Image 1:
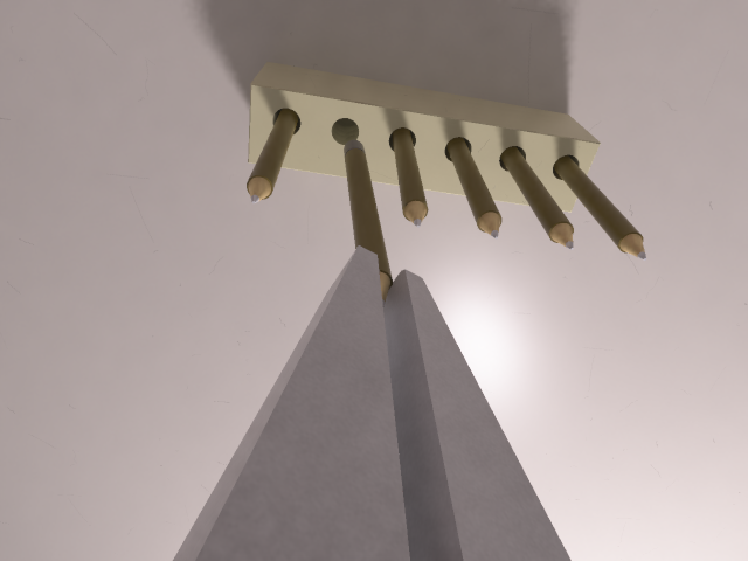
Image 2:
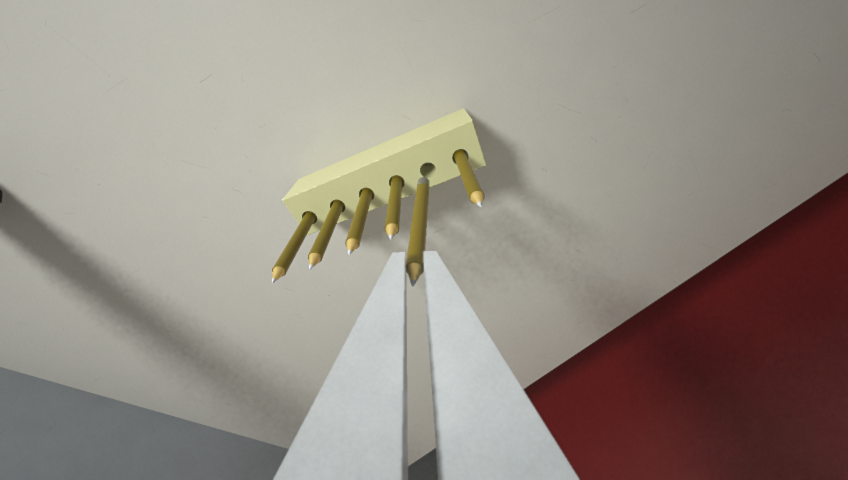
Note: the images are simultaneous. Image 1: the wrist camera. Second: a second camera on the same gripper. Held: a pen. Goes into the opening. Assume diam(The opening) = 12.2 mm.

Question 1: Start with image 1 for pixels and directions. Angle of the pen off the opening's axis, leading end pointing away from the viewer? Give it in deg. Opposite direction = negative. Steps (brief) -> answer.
Leading end at [353, 149]
50 mm back along its center line: [362, 203]
If it were straight, that would be at [351, 201]
The difference has a component of 1.2 px away from the viewer
At about 2.76 px/mm, that's 1.2 / 2.76 = 0.4 mm
Its back end leans asin(0.4 / 50) = 0° that way
=> 0

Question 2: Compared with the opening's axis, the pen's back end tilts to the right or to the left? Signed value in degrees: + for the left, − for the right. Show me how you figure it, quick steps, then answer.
Leading end at [353, 149]
50 mm back along its center line: [362, 203]
If it were straight, that would be at [351, 201]
The difference has a component of 11.8 px to the right
At about 3.02 px/mm, that's 11.8 / 3.02 = 3.9 mm
Its back end leans asin(3.9 / 50) = 4° that way, so its leading end points to the left
=> -4

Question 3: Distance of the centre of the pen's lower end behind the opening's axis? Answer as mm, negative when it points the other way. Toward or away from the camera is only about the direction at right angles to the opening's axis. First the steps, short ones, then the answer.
Image 1: leading end at [353, 149], opening at [345, 131]
Image 2: leading end at [423, 182], opening at [427, 170]
Let g be the gap along the axis, d the offset away from image 1's camera, and s the offset to the right in image 1
s ≈ 4.1 mm
In image 1 it looks 6.4 mm out along the axis: 0.31 g + 0.95 d - 0.03 s = 6.4
In image 2 it looks 7.8 mm out along the axis: 0.34 g - 0.89 d + 0.31 s = 7.8
Solving: g = 20.1 mm, d = 0.3 mm
=> 0.3
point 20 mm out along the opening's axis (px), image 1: [343, 147]
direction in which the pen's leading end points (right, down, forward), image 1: [-0.09, -0.57, 0.82]
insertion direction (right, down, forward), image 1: [-0.02, -0.56, 0.83]
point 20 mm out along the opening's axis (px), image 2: [429, 180]
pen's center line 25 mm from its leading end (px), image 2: [421, 198]
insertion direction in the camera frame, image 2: [-0.03, -0.54, 0.84]
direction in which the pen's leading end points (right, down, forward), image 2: [0.04, -0.56, 0.83]
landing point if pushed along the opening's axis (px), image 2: [422, 172]
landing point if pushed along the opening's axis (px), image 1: [354, 133]
